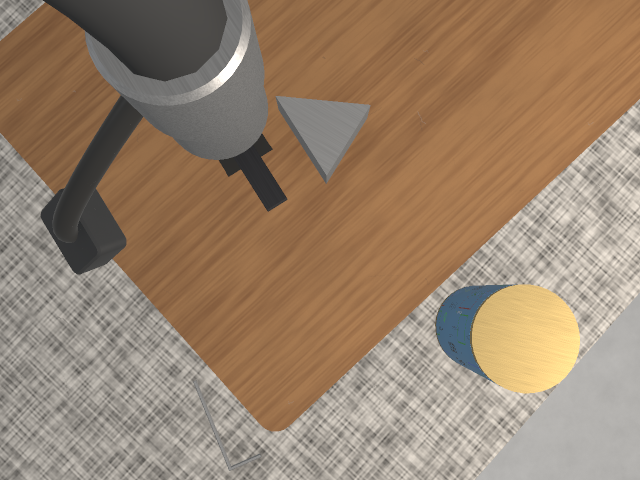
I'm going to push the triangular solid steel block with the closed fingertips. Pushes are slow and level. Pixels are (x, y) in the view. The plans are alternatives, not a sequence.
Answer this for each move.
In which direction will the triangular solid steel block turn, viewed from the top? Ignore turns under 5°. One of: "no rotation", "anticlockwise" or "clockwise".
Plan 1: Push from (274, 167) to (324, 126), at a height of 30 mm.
no rotation
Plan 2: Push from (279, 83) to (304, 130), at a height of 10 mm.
anticlockwise
